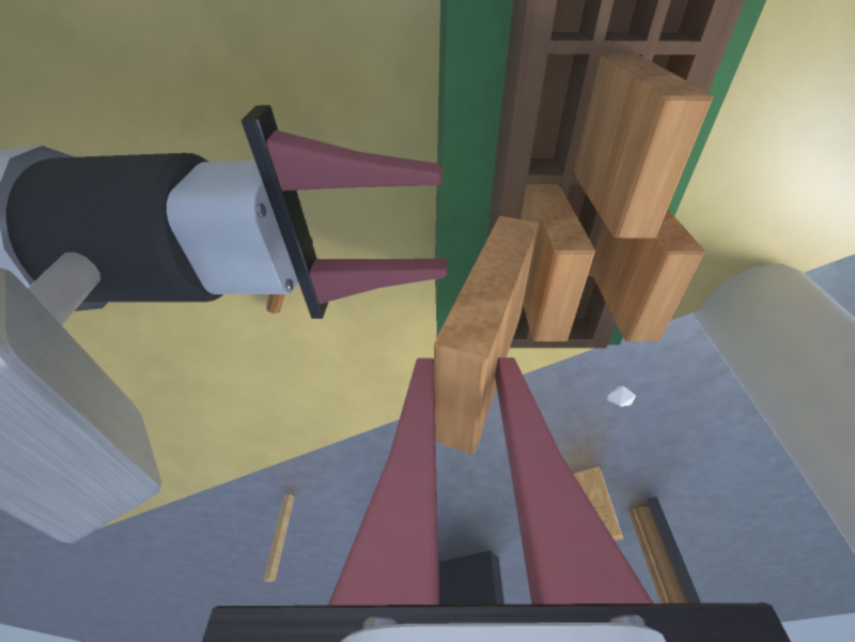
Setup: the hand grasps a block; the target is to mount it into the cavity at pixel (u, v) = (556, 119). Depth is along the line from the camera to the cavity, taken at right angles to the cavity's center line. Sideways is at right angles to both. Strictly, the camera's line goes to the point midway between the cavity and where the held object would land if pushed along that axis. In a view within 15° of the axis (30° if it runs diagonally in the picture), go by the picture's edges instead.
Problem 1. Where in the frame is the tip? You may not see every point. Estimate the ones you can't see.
(511, 267)
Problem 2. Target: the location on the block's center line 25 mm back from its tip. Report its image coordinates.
(493, 311)
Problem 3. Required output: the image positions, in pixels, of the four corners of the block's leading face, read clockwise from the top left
(502, 217), (535, 223), (518, 311), (491, 304)
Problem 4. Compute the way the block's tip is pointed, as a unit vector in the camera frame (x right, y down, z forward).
[0.35, -0.63, 0.69]
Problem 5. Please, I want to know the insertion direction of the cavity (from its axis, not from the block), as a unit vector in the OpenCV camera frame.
[-0.01, -0.66, 0.75]
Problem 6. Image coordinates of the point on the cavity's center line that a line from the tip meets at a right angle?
(582, 156)
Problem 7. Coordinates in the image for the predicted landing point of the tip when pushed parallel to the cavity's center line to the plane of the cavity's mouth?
(498, 220)
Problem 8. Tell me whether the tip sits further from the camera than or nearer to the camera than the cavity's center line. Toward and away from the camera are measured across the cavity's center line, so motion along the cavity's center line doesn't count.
further
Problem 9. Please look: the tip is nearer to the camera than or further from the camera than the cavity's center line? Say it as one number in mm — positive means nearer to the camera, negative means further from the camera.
-26
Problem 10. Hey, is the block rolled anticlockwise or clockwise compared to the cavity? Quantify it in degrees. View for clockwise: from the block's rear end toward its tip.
0.3° anticlockwise
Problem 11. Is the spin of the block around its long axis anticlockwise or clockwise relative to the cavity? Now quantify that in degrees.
0.3° anticlockwise
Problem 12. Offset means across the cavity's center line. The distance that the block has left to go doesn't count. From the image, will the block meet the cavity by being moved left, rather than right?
No
